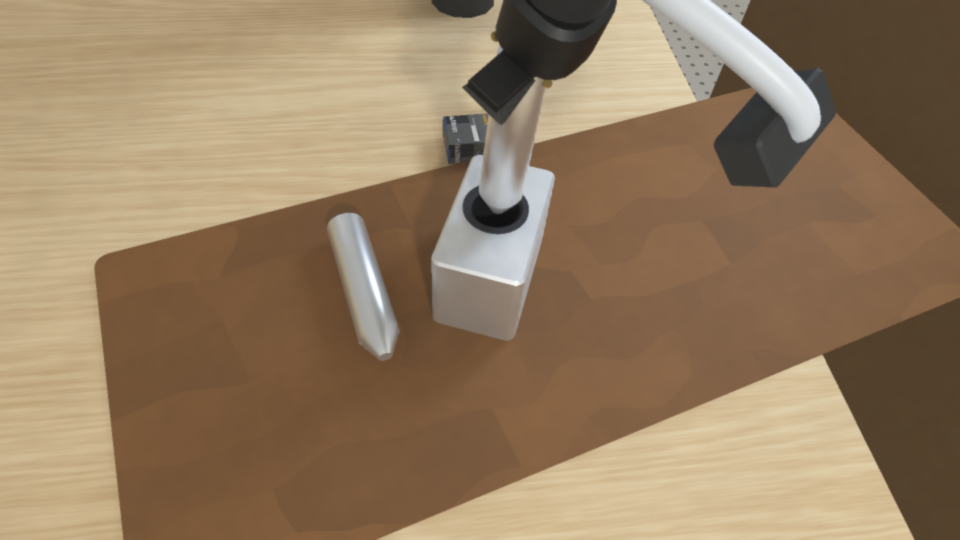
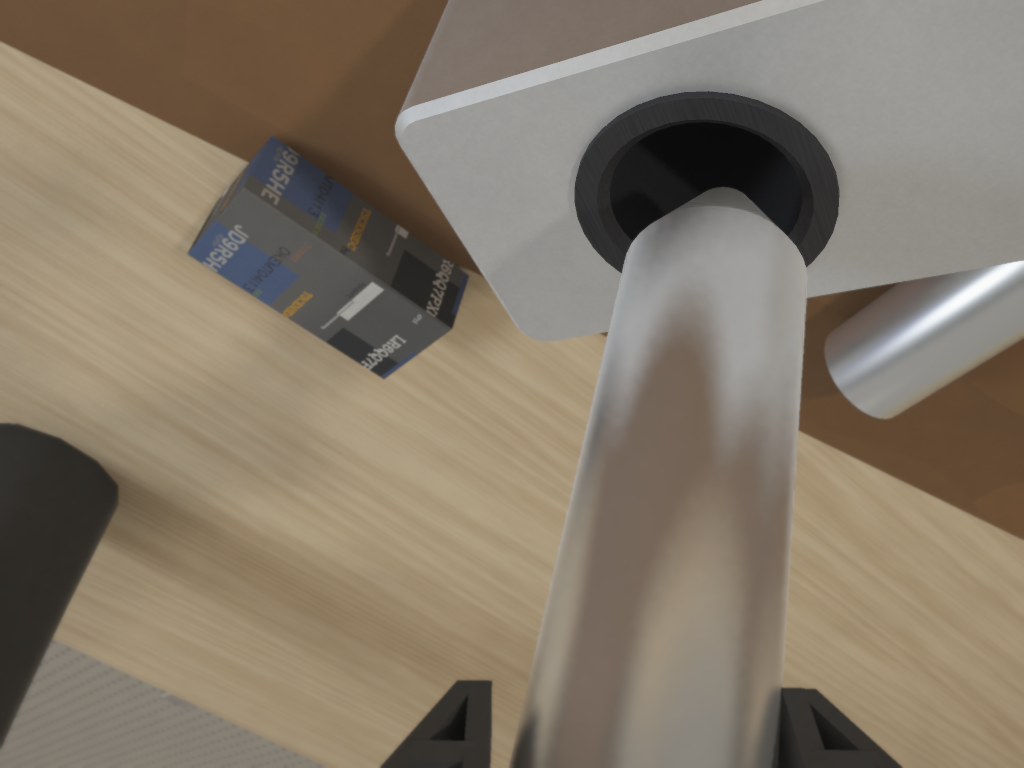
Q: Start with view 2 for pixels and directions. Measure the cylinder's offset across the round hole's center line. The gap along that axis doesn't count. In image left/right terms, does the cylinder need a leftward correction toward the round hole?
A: Yes
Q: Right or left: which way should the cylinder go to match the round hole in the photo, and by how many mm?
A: Left, 4 mm
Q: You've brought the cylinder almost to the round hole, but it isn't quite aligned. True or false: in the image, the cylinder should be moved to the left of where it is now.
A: True
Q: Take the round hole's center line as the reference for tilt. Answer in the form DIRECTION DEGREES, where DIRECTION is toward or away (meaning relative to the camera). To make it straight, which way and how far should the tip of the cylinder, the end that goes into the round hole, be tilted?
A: toward 2
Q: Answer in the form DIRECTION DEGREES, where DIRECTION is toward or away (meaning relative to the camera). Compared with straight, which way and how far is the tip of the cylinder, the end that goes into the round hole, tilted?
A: away 2
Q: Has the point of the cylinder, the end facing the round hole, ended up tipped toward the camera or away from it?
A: Away from it
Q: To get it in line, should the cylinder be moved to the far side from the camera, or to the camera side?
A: To the far side from the camera, 4 mm.
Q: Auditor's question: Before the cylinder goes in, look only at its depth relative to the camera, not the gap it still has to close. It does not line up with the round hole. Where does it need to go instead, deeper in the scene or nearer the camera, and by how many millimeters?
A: Deeper in the scene, 4 mm
